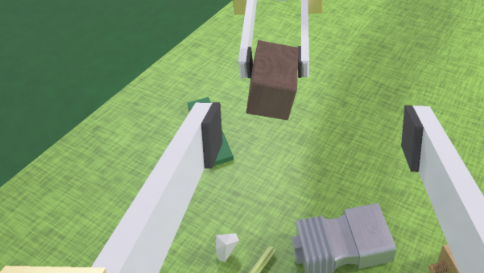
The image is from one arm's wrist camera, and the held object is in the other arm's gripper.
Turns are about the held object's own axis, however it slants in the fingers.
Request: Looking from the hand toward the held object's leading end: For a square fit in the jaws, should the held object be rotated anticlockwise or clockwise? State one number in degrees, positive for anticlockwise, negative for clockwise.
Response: -14
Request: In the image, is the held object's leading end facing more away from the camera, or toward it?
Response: Toward
